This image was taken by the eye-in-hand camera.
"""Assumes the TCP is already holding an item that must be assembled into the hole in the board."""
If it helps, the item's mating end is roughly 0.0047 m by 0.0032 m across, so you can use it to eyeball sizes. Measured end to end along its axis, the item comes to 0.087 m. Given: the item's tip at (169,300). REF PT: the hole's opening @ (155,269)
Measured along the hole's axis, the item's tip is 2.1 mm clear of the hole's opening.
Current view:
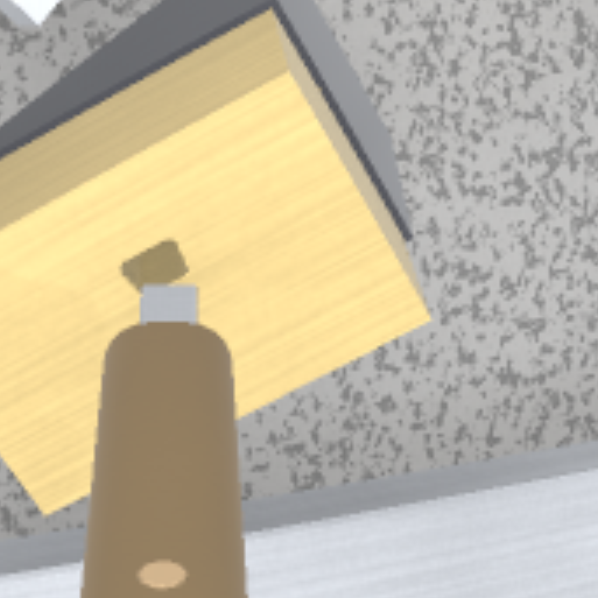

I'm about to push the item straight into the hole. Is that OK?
Not yet. Swing the item's back end 4.5° away from the viewer, pivoting on its tip. Turn it 29.6° anticlockwise, as seen from its back end. Shift the item 1 mm to the left and 2 mm toward the viewer. Then guide it straight in.
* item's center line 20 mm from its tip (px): (167,401)
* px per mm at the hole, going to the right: 11.6
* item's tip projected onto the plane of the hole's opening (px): (168,289)
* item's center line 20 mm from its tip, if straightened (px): (176,419)
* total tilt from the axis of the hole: 4.8°
